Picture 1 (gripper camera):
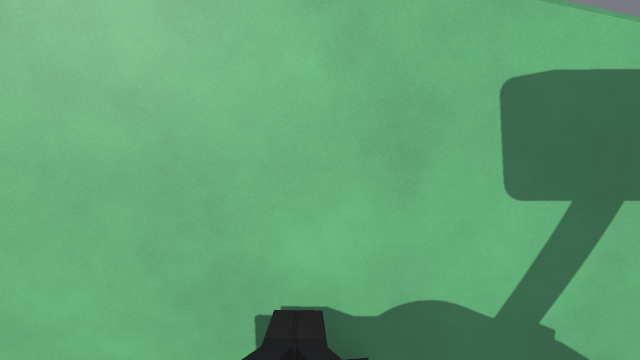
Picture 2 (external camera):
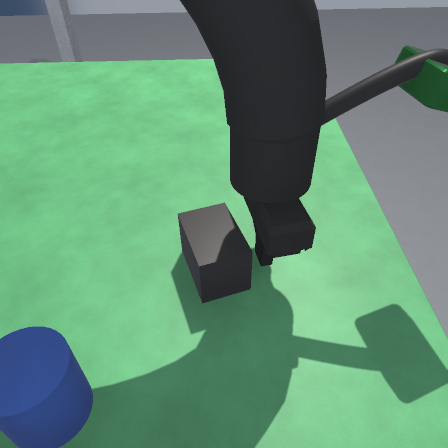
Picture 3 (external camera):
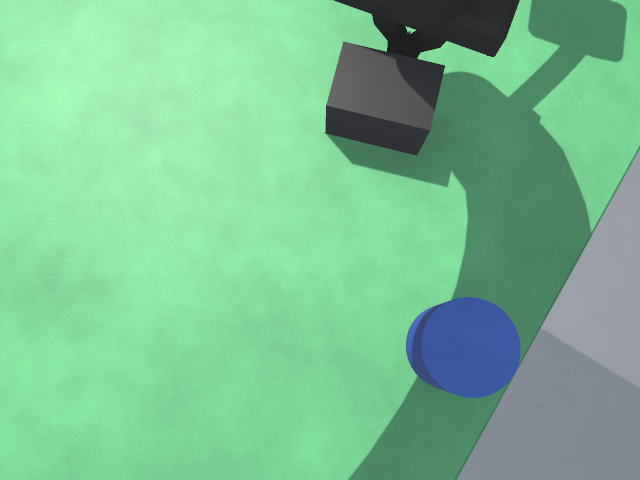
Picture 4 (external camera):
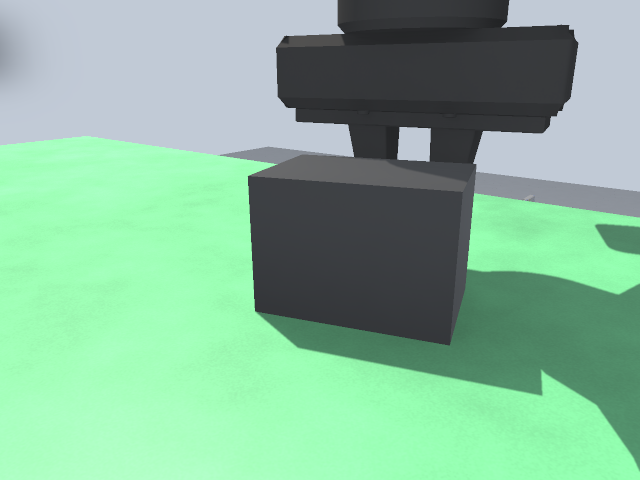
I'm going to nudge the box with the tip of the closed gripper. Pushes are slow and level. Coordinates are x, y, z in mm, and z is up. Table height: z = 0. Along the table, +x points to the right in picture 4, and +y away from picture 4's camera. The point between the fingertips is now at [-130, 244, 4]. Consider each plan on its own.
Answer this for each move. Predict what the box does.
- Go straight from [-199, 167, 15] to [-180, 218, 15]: It slides, and turns clockwise by about 35° (seen from above).
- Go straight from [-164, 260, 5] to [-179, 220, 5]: It slides, and turns counterclockwise by about 25° (seen from above).
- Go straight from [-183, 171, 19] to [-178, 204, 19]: It slides, and turns clockwise by about 20° (seen from above).
